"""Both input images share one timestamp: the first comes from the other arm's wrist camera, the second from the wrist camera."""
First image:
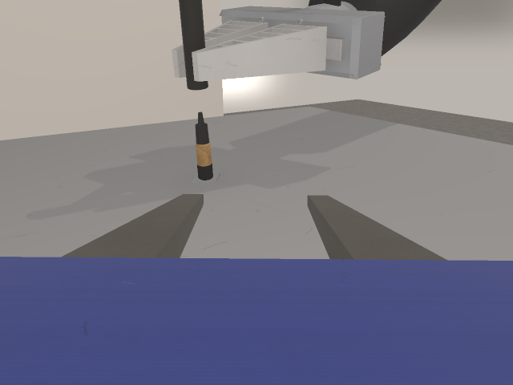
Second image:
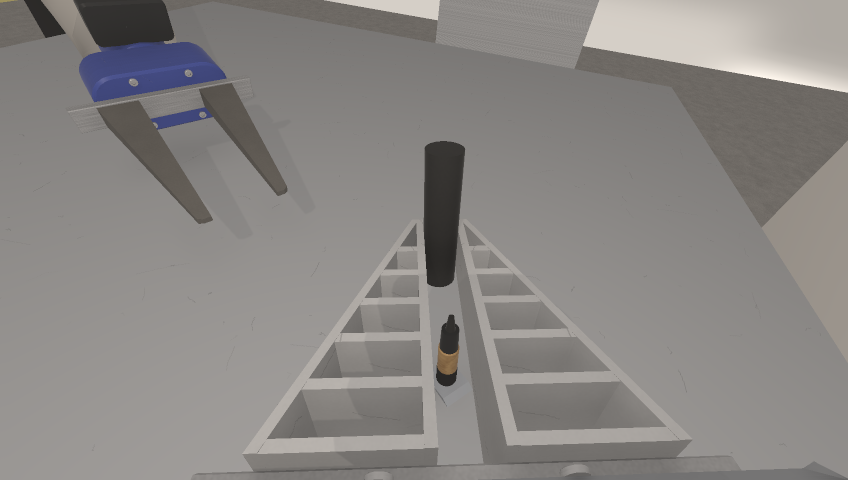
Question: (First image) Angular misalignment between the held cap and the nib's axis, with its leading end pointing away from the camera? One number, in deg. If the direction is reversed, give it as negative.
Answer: 0
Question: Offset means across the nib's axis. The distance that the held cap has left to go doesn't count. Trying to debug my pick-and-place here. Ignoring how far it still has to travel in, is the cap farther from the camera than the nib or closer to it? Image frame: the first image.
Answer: Closer
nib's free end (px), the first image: (200, 112)
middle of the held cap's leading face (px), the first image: (197, 87)
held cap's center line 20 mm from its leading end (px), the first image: (194, 54)
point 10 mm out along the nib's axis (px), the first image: (198, 97)
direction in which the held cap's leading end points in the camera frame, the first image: [0.03, 0.90, 0.43]
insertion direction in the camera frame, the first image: [0.03, 0.90, 0.43]
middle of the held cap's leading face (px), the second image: (438, 276)
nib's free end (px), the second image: (451, 316)
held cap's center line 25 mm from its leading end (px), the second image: (441, 226)
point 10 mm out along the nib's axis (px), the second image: (452, 300)
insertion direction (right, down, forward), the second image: [-0.01, 0.80, 0.60]
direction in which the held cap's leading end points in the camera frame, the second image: [-0.01, 0.80, 0.60]
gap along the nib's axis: 18.1 mm
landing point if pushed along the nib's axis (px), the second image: (437, 307)
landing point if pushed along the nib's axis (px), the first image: (200, 116)
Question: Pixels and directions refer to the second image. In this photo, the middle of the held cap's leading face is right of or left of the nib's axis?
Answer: left
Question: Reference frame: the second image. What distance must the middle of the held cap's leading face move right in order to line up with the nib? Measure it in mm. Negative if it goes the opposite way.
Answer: 6.5
